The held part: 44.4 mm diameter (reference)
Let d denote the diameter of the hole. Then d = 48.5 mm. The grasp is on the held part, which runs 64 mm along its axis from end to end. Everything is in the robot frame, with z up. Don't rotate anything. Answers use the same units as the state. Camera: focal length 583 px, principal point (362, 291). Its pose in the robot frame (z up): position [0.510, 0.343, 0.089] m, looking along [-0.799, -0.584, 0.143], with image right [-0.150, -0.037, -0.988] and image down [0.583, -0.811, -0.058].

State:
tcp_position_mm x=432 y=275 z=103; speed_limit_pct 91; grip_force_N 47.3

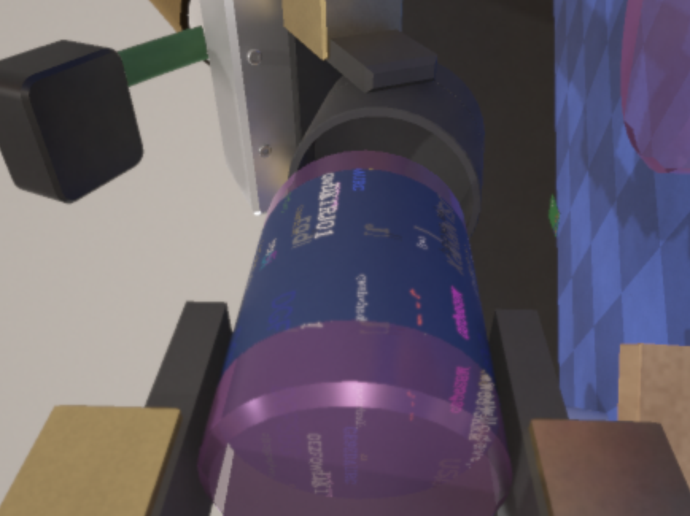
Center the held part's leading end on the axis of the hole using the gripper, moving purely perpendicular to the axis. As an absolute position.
x=431 y=266 z=104

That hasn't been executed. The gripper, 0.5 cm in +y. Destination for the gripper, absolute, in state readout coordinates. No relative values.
x=432 y=280 z=103
